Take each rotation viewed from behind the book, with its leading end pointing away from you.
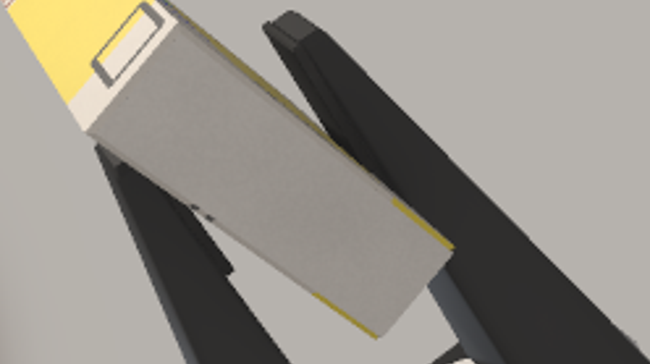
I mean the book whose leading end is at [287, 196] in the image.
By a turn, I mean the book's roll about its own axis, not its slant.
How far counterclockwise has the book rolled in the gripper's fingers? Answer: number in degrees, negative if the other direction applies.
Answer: -17
